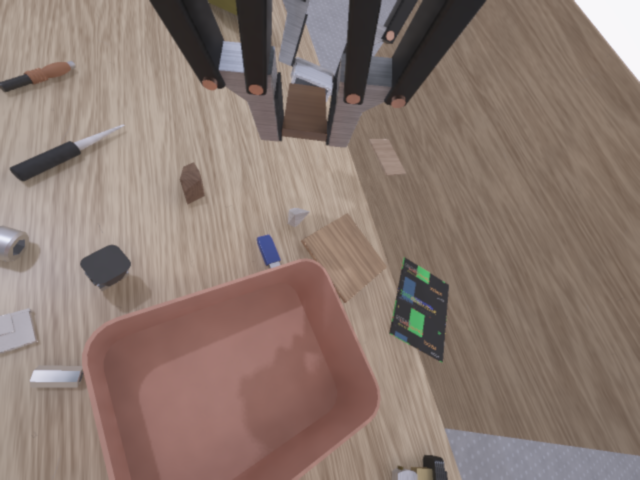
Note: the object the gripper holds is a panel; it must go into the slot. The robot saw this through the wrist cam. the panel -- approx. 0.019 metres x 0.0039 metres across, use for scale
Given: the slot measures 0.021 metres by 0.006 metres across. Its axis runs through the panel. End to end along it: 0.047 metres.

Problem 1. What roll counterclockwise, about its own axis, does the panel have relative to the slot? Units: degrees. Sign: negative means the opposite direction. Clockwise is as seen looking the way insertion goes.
13
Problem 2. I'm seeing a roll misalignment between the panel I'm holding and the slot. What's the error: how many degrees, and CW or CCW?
13° CCW
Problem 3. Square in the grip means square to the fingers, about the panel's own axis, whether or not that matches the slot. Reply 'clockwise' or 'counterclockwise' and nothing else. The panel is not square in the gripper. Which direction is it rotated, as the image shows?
clockwise
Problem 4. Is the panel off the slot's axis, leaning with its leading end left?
Yes
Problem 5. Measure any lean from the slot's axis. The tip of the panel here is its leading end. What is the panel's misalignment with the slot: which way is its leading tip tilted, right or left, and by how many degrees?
Left, 2 degrees
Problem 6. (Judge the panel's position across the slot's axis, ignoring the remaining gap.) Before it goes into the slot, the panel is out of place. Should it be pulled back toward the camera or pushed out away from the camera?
Pushed out
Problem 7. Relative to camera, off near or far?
Near
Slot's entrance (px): (310, 88)
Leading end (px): (307, 89)
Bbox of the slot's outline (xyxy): [293, 77, 328, 99]
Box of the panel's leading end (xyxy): [289, 82, 325, 95]
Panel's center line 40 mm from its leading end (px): (304, 126)
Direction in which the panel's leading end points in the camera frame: [0.01, -0.75, 0.66]
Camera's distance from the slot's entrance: 20.7 cm
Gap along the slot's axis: 29 mm
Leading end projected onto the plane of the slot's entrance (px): (309, 69)
